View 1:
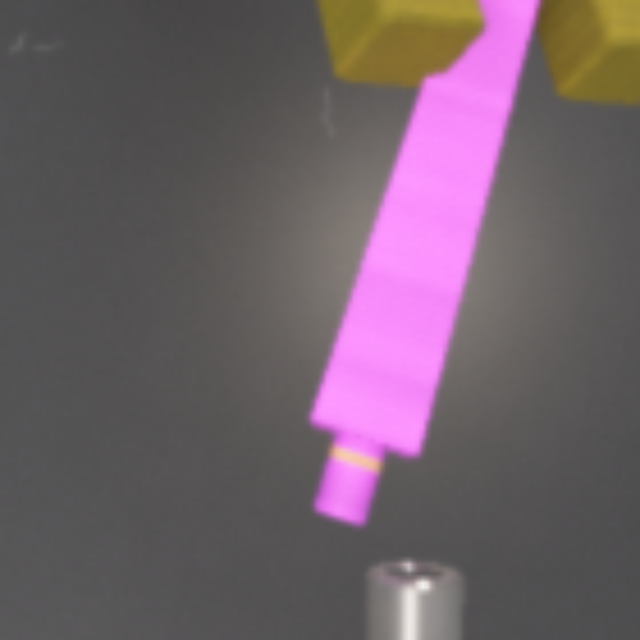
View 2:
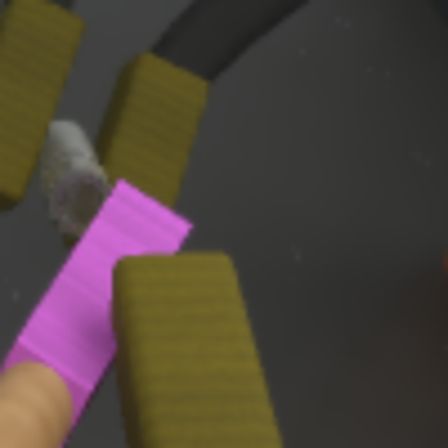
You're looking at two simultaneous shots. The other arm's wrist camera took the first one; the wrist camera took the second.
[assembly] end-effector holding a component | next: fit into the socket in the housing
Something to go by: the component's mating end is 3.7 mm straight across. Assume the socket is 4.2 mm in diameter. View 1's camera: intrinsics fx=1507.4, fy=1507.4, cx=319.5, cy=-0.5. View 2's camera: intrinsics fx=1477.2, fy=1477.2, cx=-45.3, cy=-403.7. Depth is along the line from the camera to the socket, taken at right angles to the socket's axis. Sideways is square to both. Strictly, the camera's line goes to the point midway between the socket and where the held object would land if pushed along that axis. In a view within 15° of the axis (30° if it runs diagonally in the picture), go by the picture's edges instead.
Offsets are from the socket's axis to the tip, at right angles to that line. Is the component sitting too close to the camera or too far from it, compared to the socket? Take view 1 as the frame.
Too close

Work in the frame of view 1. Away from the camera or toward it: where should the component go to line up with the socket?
Away from it

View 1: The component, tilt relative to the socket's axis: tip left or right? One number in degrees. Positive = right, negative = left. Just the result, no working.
-16

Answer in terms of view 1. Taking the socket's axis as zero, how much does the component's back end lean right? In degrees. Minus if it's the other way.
+16

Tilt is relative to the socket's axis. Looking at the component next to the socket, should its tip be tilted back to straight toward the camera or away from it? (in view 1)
Its tip should be tilted back away from the camera.

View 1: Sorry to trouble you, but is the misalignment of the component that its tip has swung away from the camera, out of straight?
No
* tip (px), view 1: (338,517)
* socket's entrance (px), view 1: (414,571)
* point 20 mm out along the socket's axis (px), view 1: (417,289)
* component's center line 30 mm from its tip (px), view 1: (456,126)
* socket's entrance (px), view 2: (82,205)
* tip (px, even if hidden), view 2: (147,222)
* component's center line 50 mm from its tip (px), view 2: (16,432)
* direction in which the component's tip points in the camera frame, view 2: [0.30, 0.12, 0.95]
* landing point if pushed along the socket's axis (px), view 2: (140,210)
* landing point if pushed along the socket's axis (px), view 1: (337,576)

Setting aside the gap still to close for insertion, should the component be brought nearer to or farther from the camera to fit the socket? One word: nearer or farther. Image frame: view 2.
nearer

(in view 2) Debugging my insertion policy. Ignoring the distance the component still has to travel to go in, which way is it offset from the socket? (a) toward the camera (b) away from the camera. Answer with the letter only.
b
